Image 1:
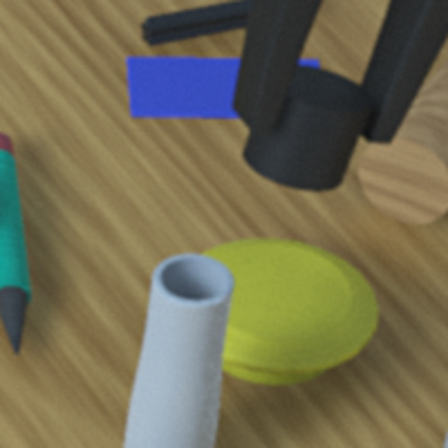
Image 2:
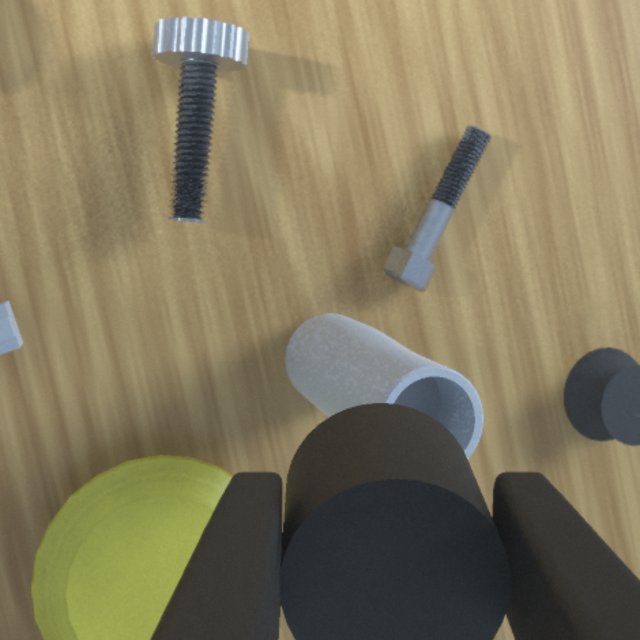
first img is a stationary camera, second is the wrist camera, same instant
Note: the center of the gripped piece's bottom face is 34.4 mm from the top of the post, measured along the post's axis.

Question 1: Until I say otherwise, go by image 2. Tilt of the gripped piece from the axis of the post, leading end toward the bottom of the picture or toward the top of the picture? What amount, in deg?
Up, 9°
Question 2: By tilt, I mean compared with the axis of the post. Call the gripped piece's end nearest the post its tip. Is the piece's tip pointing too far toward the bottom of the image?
No
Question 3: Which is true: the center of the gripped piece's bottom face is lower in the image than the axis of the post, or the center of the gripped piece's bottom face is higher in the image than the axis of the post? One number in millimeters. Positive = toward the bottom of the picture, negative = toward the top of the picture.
0
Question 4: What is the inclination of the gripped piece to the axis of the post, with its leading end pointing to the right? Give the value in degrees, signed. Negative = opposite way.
14
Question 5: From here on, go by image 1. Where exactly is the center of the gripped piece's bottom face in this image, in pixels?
[292, 167]
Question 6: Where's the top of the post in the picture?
[193, 279]
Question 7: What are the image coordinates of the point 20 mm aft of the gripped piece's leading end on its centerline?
[317, 98]
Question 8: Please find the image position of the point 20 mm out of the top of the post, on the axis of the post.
[202, 221]
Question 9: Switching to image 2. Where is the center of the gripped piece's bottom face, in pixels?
[379, 490]
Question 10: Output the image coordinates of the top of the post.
[432, 422]
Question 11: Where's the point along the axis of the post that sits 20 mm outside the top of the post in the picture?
[478, 451]
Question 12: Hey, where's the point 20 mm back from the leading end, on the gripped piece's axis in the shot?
[392, 571]
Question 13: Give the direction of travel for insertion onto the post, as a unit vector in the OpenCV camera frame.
[-0.25, -0.02, 0.97]
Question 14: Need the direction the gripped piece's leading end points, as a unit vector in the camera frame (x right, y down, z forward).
[0.00, -0.17, 0.98]
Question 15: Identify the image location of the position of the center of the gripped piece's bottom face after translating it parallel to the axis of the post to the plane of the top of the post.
[318, 430]
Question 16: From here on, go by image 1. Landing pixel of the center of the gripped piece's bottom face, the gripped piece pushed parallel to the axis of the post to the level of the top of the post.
[274, 267]
